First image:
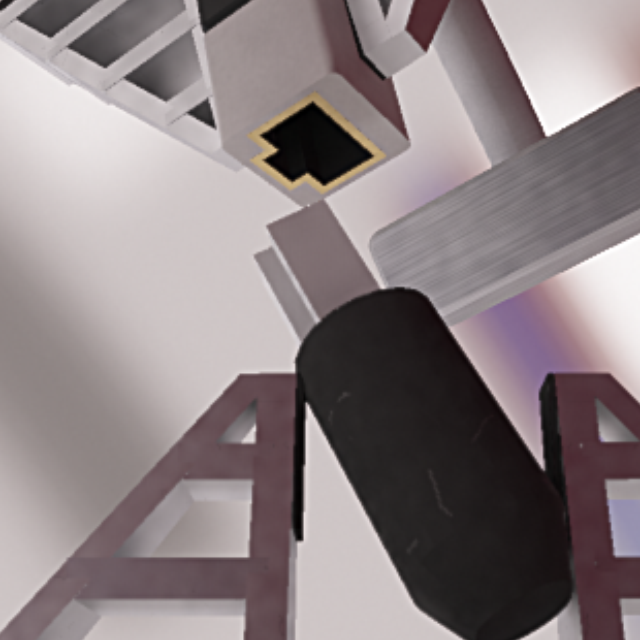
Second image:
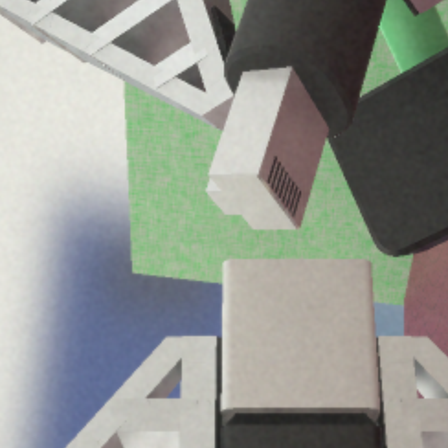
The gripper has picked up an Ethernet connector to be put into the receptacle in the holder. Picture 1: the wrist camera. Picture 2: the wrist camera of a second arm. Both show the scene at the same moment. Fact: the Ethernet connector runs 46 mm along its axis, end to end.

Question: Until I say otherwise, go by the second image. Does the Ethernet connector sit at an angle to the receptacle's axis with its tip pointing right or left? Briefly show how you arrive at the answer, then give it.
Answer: Tip at x=254, y=204
30 mm back along its center line: x=317, y=4
If it were straight, that would be at x=253, y=1
The difference has a component of 63.9 px right
At about 7.81 px/mm, that's 63.9 / 7.81 = 8.2 mm
Its back end leans asin(8.2 / 30) = 16° that way, so its tip points left
Answer: Left
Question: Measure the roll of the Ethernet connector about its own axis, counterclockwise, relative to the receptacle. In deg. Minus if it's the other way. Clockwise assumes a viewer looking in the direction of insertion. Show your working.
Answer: Across its tip, its midline runs from x=222, y=204 to x=288, y=203
Matched to the receptacle, that would run from x=218, y=195 to x=291, y=213
So it's rolled about 27° clockwise
Answer: -27
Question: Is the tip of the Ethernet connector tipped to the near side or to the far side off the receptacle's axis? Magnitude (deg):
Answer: Far side, 1°
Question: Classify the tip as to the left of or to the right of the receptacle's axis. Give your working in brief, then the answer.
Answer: Tip at x=254, y=204, receptacle at x=293, y=292
Gap along the axis ≈ 11.3 mm
Pushed straight in, it lands at x=255, y=292
Its miss has a component of 38.6 px left
Scale that way ≈ 9.0 px/mm
Offset = 38.6 / 9.0 = 4.3 mm
Answer: Left
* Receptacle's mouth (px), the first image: x=318, y=145
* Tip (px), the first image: x=304, y=246
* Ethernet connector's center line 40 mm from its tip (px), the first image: x=491, y=560
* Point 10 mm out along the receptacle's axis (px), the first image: x=335, y=218
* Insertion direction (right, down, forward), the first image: [-0.20, -0.87, 0.46]
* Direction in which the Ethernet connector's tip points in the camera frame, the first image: [-0.43, -0.73, 0.53]
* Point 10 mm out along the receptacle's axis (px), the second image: x=291, y=213
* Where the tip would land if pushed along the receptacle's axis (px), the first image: x=287, y=164
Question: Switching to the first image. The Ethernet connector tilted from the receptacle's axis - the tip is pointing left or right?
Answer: Left
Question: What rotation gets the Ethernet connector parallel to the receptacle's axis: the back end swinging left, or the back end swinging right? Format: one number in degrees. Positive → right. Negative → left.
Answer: -15
